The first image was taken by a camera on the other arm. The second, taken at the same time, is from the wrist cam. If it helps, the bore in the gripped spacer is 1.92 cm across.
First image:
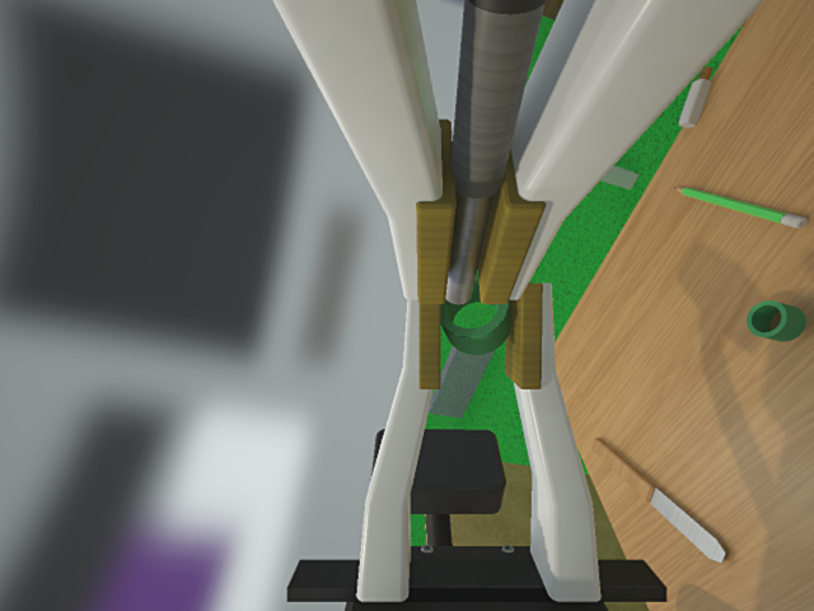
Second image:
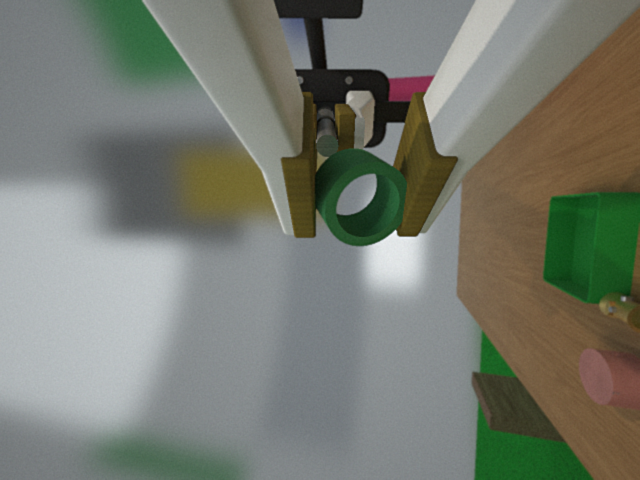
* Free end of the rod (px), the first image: x=457, y=292
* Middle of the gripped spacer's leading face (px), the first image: x=471, y=303
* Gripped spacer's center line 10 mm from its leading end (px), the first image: x=475, y=316
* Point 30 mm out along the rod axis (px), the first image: x=450, y=336
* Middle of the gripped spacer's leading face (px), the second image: x=349, y=188
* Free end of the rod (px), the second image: x=327, y=146
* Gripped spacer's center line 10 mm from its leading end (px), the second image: x=360, y=199
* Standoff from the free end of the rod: 2.2 cm
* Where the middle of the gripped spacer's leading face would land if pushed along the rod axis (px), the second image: x=345, y=168
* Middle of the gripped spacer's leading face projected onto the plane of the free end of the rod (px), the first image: x=479, y=267
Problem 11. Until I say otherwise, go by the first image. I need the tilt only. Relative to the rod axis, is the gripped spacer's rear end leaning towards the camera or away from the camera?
Away
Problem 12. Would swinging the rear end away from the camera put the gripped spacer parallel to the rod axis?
No
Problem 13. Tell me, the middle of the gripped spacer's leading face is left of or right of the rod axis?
Right
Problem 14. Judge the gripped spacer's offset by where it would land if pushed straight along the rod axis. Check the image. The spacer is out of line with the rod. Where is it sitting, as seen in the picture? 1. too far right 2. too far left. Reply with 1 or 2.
1
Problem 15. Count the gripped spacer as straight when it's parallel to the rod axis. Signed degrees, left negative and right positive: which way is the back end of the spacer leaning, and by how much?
+14°
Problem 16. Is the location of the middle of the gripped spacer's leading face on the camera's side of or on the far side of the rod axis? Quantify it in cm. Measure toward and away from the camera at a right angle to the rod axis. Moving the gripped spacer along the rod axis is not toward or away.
1.0 cm to the far side
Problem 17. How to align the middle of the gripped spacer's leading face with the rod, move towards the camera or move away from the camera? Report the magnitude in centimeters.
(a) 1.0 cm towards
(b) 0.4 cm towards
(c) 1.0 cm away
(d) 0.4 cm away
a
